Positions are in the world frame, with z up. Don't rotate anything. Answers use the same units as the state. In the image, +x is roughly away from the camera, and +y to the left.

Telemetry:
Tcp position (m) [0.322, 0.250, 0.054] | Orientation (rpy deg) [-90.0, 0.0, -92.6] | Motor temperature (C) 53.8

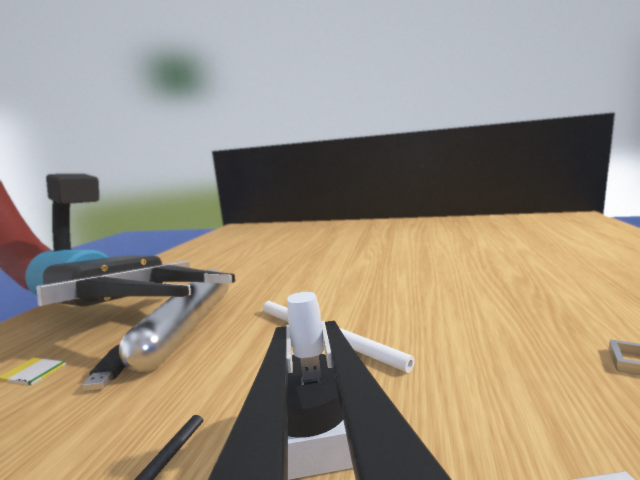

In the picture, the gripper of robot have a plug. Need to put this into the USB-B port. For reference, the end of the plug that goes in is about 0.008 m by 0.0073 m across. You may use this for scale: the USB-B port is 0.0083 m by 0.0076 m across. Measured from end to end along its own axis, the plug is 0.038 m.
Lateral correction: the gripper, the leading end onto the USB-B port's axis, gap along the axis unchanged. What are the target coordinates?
[0.322, 0.251, 0.054]
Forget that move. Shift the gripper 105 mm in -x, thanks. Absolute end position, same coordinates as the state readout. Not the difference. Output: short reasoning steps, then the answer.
Now at [0.322, 0.250, 0.054]
Move by [-0.105, 0.000, 0.000]
x: 0.322 - 0.105 = 0.217
y: 0.250 + 0.000 = 0.250
z: 0.054 + 0.000 = 0.054
So: [0.217, 0.250, 0.054]
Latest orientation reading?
[-90.0, 0.0, -92.6]
